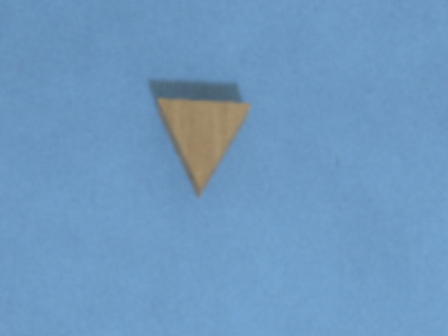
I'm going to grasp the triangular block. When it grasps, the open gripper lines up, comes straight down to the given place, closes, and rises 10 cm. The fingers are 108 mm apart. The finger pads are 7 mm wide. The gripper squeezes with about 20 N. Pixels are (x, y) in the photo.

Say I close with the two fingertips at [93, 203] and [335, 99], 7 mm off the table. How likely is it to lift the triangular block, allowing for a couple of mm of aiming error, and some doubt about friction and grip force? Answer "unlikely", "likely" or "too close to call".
too close to call
